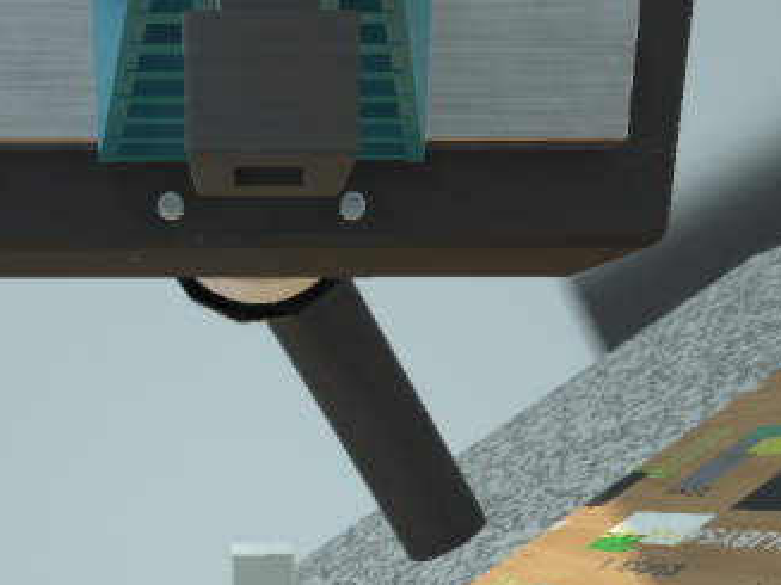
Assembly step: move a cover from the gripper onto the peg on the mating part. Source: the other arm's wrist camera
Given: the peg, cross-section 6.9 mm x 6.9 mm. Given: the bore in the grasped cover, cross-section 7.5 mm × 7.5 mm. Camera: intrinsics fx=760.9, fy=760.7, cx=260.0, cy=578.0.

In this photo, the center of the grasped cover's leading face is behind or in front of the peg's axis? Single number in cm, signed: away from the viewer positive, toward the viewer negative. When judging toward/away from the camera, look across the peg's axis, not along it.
0.10
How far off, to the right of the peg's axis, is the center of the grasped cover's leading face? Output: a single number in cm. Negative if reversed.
0.14
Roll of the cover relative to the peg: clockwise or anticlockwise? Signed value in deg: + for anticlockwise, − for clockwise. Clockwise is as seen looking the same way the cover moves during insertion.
-2
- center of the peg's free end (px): [261, 548]
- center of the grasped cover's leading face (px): [270, 177]
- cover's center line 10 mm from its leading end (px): [270, 70]
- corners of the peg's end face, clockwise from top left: [231, 543], [288, 542], [293, 553], [232, 555]
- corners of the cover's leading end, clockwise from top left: [184, 153], [359, 153], [339, 196], [197, 196]
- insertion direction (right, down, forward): [0.01, 0.97, 0.24]
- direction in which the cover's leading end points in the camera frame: [0.00, 0.97, 0.24]
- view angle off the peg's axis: 79°
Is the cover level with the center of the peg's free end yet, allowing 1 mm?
no
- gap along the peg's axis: 3.97 cm
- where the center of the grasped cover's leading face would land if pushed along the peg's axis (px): [273, 546]
